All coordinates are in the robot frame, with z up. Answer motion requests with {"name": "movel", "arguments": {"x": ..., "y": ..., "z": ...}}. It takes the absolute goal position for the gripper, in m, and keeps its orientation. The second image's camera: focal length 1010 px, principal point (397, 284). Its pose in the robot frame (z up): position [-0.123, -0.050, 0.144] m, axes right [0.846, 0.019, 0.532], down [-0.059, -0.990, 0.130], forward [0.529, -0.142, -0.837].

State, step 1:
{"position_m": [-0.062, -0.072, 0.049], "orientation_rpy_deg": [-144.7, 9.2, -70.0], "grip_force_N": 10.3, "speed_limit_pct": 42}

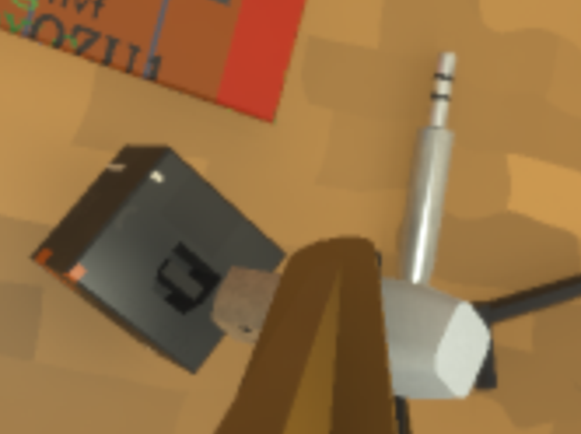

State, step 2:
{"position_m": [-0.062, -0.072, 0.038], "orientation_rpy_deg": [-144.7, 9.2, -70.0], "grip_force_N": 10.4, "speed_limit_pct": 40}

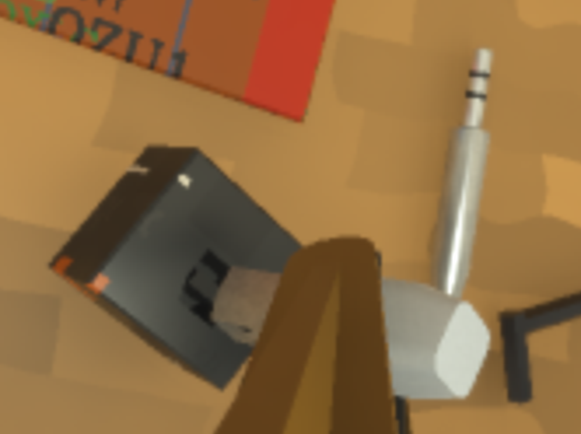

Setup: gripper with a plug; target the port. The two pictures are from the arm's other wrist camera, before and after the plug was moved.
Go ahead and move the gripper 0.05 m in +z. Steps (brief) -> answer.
Now at [-0.062, -0.072, 0.038]
Move by [0.000, 0.000, 0.050]
x: -0.062 + 0.000 = -0.062
y: -0.072 + 0.000 = -0.072
z: 0.038 + 0.050 = 0.088
Answer: {"name": "movel", "arguments": {"x": -0.062, "y": -0.072, "z": 0.088}}
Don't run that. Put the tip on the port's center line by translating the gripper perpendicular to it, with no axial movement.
{"name": "movel", "arguments": {"x": -0.064, "y": -0.070, "z": 0.038}}
